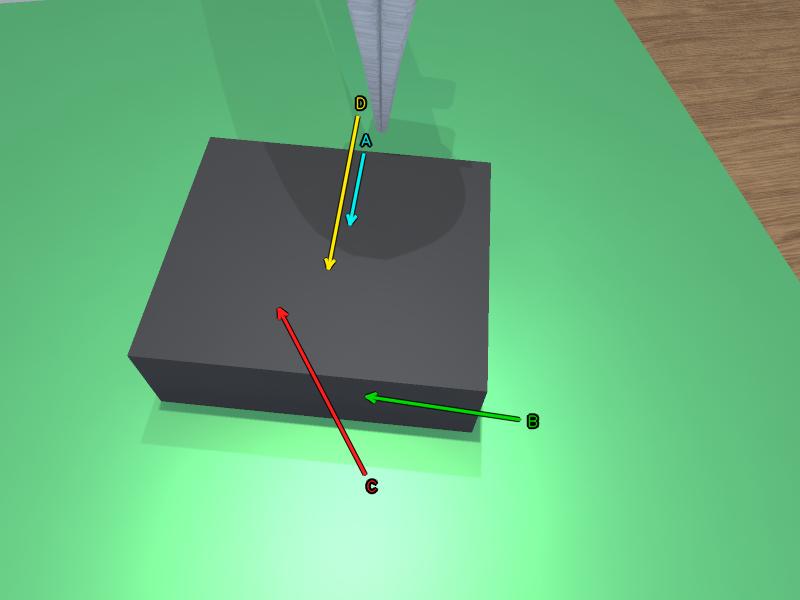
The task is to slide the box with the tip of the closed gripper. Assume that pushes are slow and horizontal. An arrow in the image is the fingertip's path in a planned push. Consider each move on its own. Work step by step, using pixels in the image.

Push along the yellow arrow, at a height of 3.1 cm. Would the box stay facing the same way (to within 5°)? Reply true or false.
Center of mass: (333, 276)
Path: (357, 116) to (328, 267)
Looking along the push, its line passes 0.2 cm right of the center of mass.
That leaves almost no lever to turn it.
Answer: true

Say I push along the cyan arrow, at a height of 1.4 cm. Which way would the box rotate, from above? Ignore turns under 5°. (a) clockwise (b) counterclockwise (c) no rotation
Center of mass: (333, 276)
Path: (363, 154) to (350, 223)
Looking along the push, its line passes 0.1 cm left of the center of mass.
That leaves almost no lever to turn it.
Answer: c
